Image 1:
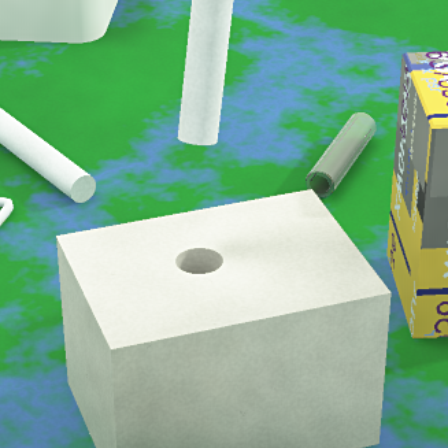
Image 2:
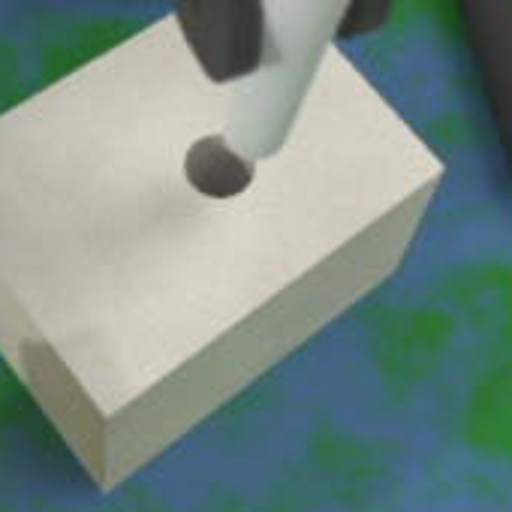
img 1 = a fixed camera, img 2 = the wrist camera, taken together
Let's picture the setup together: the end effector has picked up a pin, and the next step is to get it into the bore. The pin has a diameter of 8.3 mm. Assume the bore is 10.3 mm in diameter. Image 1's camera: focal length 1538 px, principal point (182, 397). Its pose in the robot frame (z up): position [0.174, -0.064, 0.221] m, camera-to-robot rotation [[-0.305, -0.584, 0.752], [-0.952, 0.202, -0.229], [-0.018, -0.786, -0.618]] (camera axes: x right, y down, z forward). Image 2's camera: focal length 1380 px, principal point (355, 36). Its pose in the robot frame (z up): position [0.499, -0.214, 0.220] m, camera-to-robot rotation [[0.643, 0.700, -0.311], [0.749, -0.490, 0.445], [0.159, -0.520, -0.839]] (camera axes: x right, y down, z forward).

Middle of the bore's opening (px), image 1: (199, 260)
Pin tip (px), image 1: (197, 139)
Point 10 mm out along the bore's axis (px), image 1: (198, 220)
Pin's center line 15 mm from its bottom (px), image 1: (205, 67)
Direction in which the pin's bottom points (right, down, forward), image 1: [-0.10, 0.91, 0.40]
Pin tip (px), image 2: (255, 128)
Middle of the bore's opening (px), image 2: (220, 165)
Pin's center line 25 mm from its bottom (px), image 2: (271, 80)
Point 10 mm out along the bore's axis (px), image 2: (225, 133)
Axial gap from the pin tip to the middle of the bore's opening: 25.1 mm
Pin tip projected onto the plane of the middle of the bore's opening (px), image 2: (238, 210)
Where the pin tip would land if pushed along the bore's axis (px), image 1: (198, 242)

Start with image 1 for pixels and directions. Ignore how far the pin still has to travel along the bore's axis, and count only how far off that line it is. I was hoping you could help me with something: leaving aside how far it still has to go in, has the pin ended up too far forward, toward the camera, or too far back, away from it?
back

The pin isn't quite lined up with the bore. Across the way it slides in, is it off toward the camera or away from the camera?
away

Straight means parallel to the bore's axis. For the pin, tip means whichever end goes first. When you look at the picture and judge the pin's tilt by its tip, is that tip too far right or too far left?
The tip is too far left.

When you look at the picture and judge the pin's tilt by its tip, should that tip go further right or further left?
The tip should go further right.

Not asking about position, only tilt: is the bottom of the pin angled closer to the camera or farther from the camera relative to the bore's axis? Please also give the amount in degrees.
14 degrees closer

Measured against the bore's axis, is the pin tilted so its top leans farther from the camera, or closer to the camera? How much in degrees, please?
14 degrees farther
